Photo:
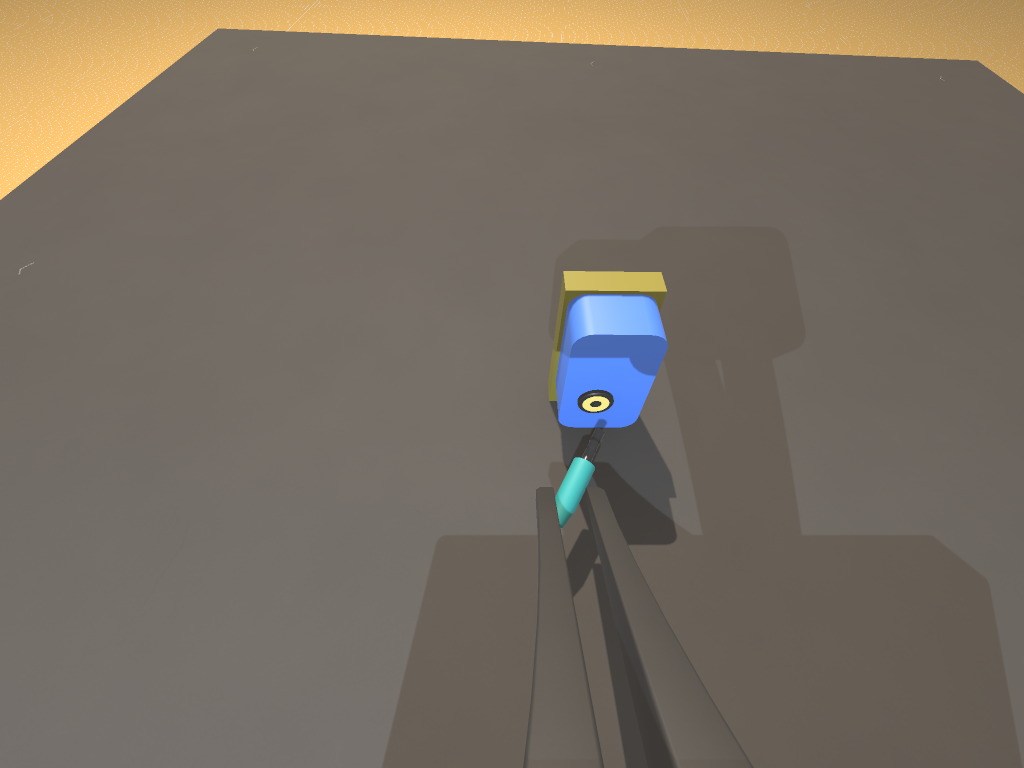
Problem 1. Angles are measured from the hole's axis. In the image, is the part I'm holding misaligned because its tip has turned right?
Yes

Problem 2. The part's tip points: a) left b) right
b

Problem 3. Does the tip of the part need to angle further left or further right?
Further left

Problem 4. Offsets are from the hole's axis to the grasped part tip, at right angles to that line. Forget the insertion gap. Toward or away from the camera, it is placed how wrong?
Too far away from the camera

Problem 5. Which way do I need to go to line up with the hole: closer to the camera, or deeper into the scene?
Closer to the camera.

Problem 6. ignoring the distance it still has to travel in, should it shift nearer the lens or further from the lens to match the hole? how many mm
nearer the lens, 1 mm
